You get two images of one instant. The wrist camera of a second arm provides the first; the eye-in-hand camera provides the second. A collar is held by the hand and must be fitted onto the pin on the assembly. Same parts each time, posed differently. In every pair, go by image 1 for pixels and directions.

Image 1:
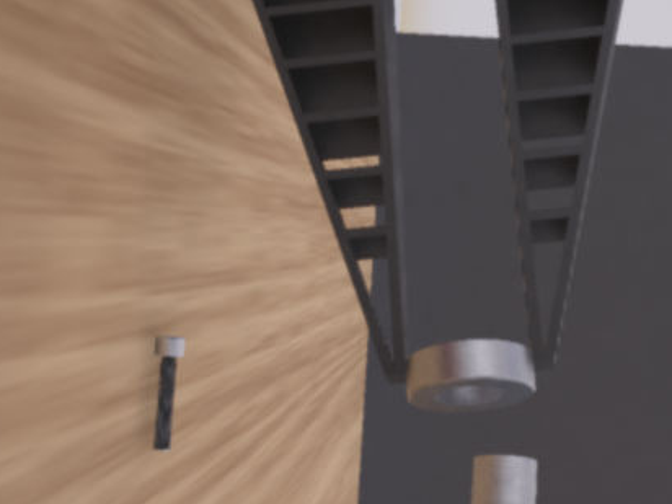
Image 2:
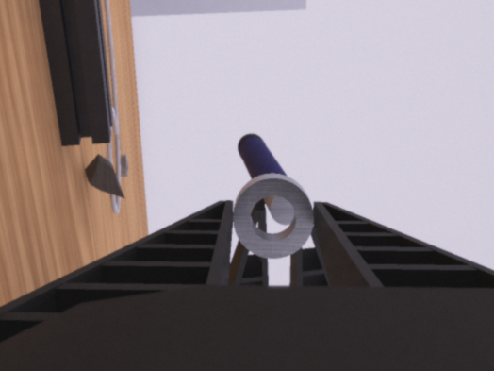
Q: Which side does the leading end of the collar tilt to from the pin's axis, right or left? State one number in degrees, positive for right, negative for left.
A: 7.4
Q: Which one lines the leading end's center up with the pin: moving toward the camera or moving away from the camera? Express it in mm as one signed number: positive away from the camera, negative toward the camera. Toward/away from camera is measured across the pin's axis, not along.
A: -3.1
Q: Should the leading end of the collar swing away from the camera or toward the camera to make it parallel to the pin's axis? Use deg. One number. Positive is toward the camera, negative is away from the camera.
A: -3.8
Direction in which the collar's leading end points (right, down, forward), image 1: [0.07, 0.92, -0.39]
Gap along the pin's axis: 9.8 mm

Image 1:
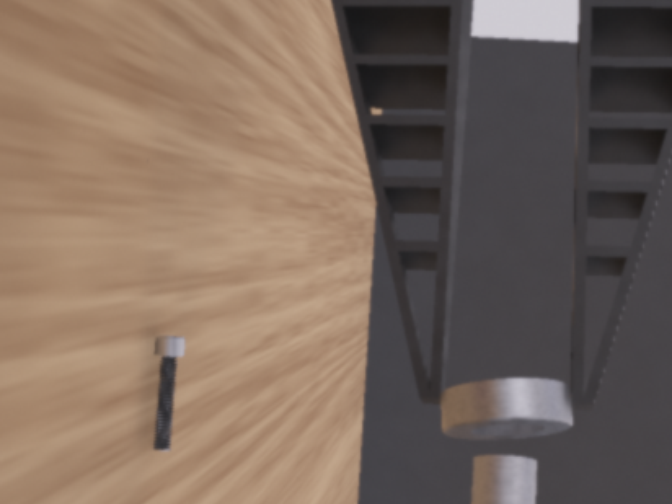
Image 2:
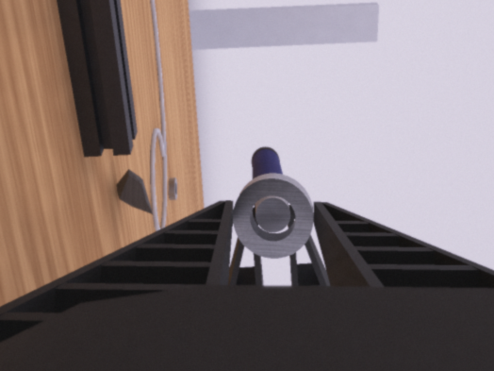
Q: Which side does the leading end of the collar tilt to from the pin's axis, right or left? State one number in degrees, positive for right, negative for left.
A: 6.1
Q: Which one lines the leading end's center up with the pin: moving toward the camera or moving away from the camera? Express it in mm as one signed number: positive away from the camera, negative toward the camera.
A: -2.4
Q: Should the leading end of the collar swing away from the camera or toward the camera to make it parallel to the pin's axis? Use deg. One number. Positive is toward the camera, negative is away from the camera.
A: 0.4
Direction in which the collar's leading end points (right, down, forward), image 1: [0.05, 0.95, -0.32]
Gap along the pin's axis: 4.8 mm
